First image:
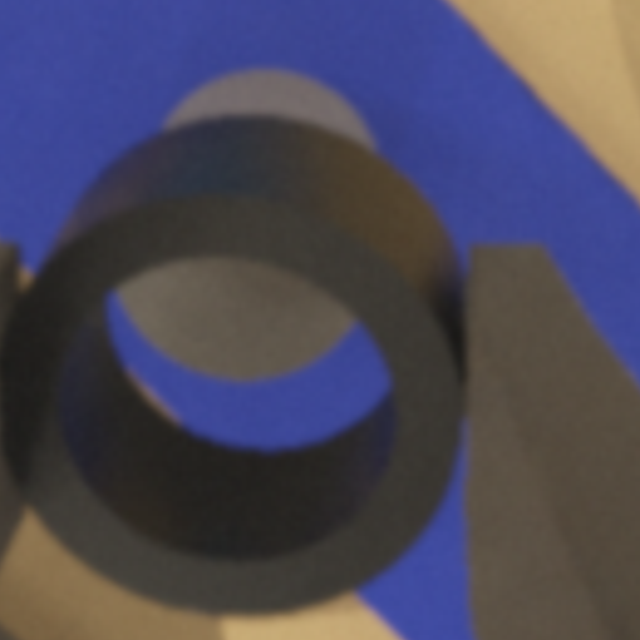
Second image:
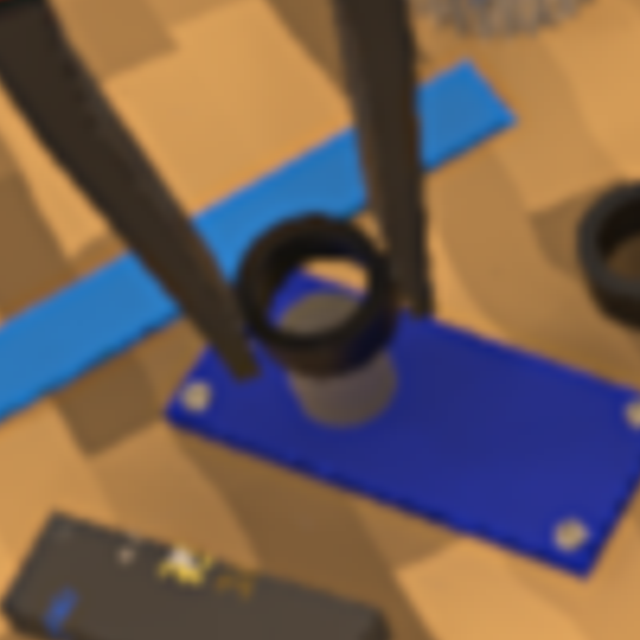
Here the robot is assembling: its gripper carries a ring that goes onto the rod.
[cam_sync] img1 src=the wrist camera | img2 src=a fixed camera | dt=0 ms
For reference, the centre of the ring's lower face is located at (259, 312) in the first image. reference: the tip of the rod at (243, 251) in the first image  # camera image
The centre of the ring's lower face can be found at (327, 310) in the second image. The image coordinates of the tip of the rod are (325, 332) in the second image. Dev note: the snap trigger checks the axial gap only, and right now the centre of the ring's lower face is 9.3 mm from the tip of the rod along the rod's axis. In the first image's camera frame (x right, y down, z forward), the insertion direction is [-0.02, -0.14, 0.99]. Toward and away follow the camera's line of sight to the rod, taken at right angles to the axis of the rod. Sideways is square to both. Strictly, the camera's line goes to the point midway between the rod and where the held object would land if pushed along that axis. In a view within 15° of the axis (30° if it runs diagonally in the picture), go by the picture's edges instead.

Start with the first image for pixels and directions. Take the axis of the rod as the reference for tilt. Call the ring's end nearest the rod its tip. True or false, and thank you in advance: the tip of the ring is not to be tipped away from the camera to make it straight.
False
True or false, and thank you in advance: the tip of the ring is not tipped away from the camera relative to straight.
True
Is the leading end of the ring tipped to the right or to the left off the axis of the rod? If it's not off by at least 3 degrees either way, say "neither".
neither
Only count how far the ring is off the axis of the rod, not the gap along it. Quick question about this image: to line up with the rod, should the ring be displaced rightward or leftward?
It should be displaced leftward.
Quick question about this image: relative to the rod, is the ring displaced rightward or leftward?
It's displaced rightward.
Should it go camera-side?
Yes.
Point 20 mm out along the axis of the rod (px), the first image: (214, 338)
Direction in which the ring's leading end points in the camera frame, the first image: [0.05, -0.29, 0.96]
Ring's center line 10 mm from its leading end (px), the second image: (315, 290)
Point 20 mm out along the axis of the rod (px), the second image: (302, 277)
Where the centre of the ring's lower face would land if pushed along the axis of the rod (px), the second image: (337, 336)
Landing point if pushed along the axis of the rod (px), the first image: (269, 273)
